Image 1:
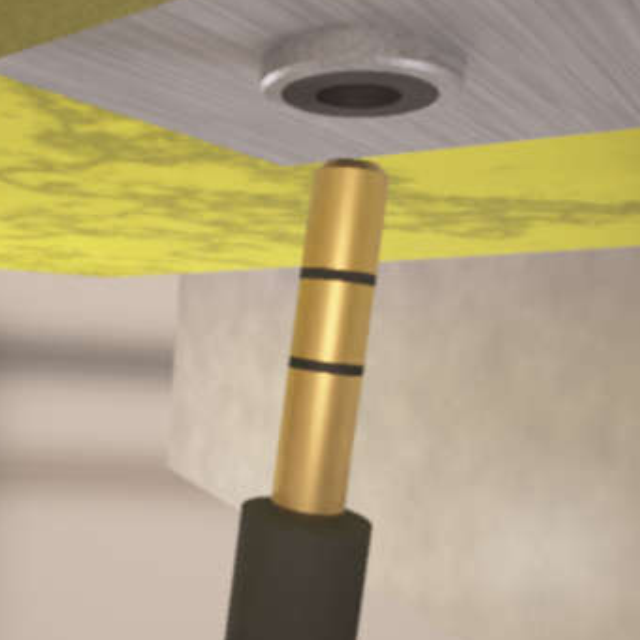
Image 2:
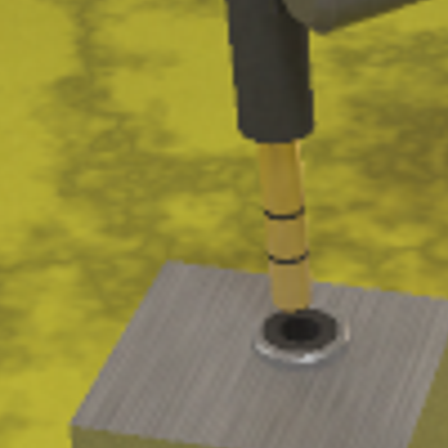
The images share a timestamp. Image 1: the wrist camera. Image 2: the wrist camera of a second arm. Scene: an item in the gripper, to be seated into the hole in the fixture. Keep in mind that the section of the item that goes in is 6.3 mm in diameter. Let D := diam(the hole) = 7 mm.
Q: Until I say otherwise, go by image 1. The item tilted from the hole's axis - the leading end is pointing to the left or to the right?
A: Right

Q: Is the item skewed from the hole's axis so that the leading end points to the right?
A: Yes

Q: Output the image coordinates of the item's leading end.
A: [352, 164]

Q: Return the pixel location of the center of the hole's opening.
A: [358, 96]

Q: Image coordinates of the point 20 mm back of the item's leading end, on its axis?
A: [321, 400]

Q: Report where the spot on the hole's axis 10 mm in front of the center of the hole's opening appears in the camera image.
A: [349, 219]

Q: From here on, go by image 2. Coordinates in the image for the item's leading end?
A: [292, 305]

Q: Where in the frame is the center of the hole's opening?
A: [300, 329]

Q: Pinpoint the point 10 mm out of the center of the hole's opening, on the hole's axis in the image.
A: [297, 276]

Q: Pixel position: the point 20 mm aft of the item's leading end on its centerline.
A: [282, 189]

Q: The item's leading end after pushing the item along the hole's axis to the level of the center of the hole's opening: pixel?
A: [294, 332]

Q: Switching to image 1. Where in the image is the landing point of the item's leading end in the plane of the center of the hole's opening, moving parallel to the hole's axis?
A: [357, 100]
